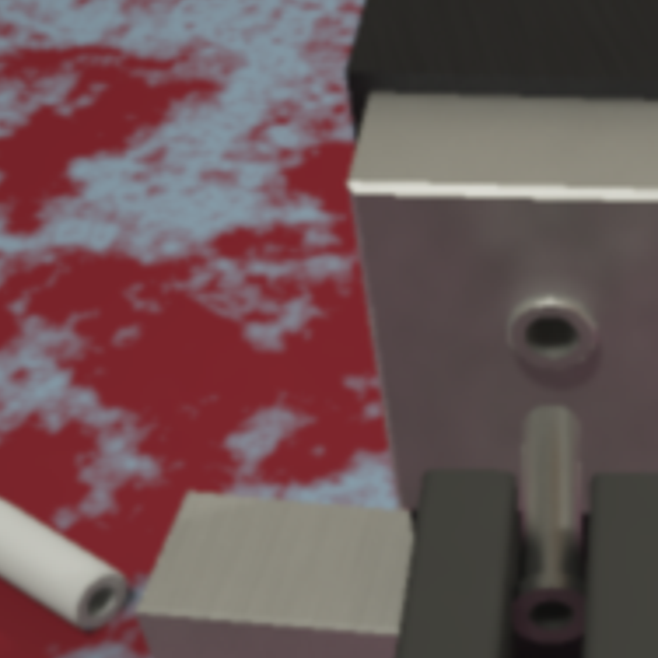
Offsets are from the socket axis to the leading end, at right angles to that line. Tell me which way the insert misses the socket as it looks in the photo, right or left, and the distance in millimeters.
Right, 1 millimeter

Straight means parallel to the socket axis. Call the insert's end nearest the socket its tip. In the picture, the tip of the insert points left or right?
left

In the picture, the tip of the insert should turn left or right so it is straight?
right

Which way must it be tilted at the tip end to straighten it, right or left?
right
